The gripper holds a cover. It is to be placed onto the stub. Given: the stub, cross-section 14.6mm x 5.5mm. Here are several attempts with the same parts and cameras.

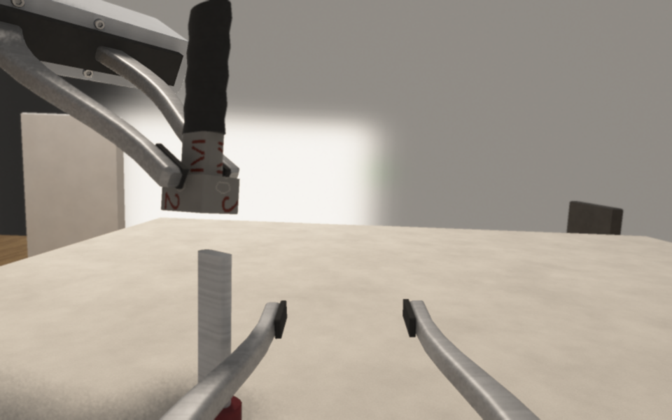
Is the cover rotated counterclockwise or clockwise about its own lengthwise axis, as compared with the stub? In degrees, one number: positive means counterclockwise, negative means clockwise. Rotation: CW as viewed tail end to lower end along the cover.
-4
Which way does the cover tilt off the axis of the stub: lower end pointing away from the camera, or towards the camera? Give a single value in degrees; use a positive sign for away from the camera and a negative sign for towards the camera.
-6
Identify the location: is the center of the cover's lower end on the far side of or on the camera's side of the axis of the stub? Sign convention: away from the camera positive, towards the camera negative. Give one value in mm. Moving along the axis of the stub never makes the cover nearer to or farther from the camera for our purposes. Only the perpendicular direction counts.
6.3
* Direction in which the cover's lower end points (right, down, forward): [-0.05, 1.00, 0.00]
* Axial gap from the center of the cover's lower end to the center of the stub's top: 13.2 mm

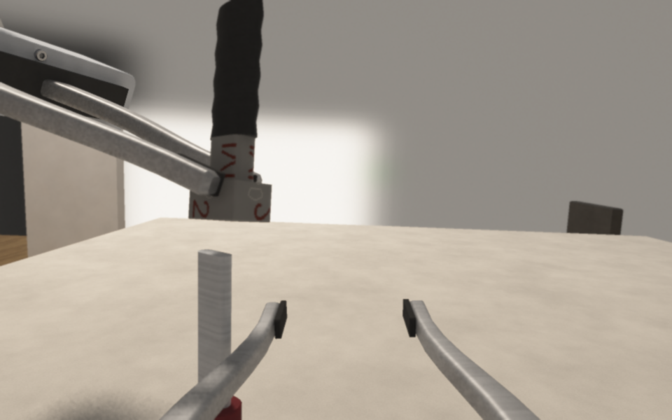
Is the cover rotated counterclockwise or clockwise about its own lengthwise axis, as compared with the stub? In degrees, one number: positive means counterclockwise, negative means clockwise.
-5
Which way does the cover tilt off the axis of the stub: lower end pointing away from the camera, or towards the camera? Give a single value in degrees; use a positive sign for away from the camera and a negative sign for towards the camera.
-8
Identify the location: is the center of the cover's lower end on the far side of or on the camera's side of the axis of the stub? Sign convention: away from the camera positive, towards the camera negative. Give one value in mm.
-5.8
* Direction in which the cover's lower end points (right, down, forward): [-0.05, 1.00, -0.03]
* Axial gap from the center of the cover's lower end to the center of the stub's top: 12.0 mm

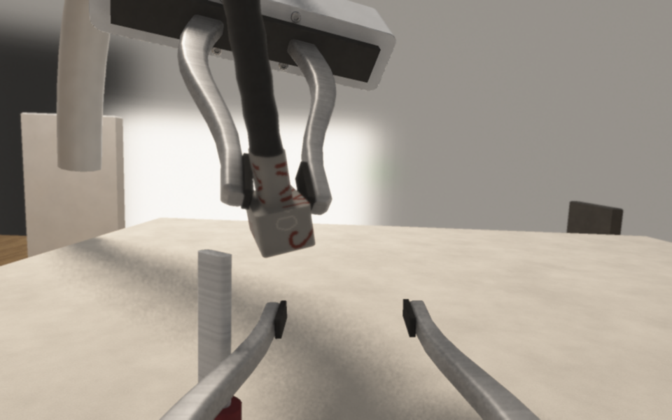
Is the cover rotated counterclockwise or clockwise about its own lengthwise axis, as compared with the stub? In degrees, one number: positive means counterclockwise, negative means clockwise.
-37
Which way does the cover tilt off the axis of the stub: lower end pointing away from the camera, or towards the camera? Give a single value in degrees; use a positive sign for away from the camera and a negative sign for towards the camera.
12
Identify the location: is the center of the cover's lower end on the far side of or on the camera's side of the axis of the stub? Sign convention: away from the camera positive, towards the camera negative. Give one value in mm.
-19.4
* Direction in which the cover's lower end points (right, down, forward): [0.11, 0.93, 0.35]
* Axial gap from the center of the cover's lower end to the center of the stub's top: 9.2 mm

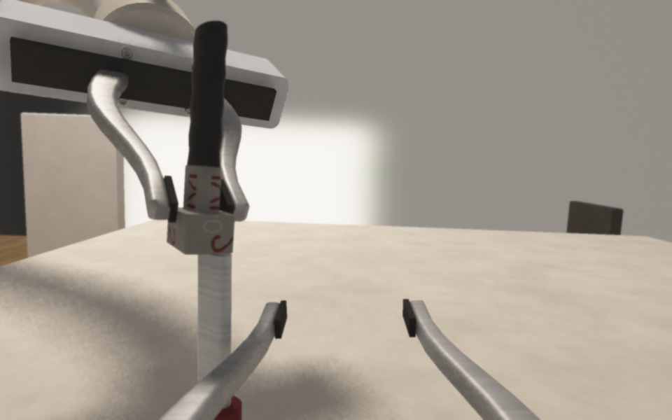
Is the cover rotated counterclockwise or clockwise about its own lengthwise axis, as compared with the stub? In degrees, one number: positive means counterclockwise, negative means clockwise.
-22
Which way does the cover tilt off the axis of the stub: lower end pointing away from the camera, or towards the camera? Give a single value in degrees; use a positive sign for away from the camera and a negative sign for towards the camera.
-2
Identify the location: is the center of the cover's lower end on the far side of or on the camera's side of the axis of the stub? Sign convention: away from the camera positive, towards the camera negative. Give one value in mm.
-1.0
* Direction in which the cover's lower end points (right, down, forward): [-0.08, 1.00, 0.06]
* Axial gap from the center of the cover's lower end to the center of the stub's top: 2.2 mm

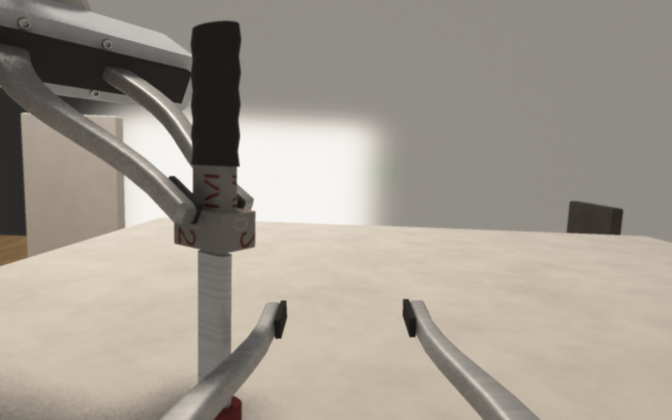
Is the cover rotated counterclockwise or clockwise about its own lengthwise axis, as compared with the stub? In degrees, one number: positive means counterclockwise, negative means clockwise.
0
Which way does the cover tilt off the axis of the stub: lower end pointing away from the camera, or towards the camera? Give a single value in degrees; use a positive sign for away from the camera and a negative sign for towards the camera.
0
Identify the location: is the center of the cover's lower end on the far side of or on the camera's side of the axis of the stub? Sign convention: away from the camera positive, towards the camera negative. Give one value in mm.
0.0
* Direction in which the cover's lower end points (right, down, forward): [-0.04, 0.99, 0.12]
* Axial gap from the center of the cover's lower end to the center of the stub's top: 2.6 mm
